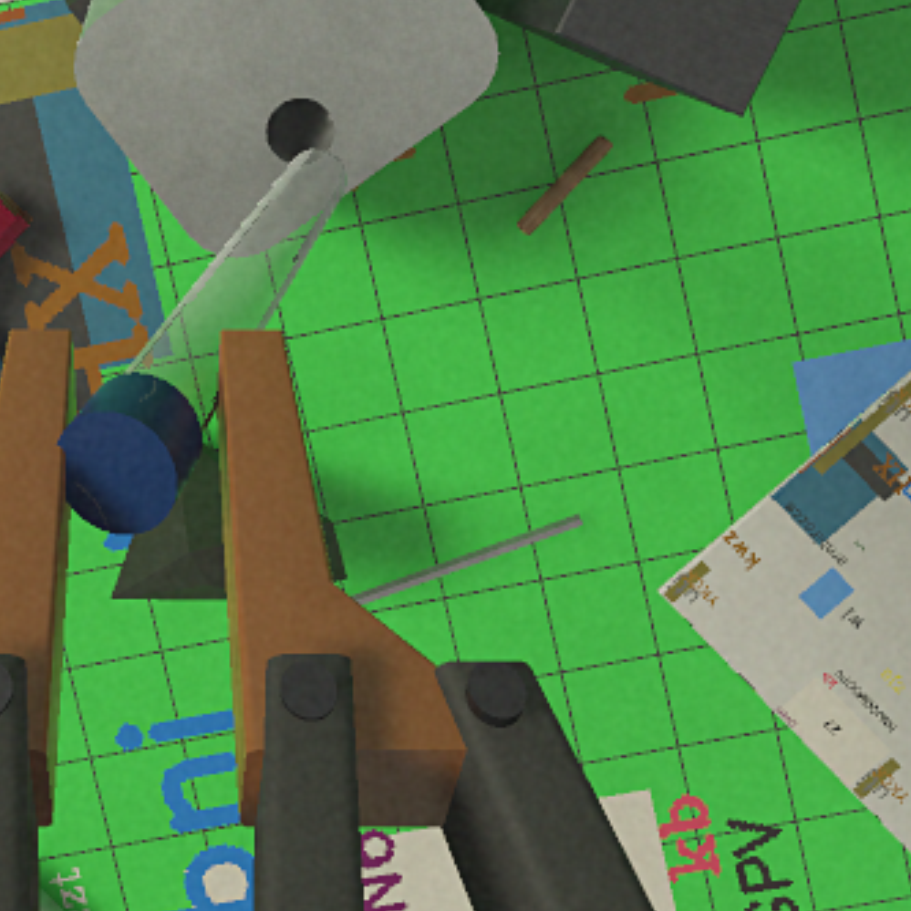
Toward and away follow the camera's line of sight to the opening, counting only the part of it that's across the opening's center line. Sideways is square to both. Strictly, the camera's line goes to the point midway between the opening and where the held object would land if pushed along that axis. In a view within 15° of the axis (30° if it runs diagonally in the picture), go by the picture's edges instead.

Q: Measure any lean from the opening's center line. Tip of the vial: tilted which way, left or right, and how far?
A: 17° to the right
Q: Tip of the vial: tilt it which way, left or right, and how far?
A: 17° to the left
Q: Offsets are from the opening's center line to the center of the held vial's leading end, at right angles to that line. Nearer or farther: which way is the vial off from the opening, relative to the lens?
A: Farther
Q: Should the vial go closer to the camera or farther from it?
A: Closer
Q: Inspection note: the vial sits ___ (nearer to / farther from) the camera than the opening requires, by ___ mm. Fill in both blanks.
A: Farther from, 5 mm
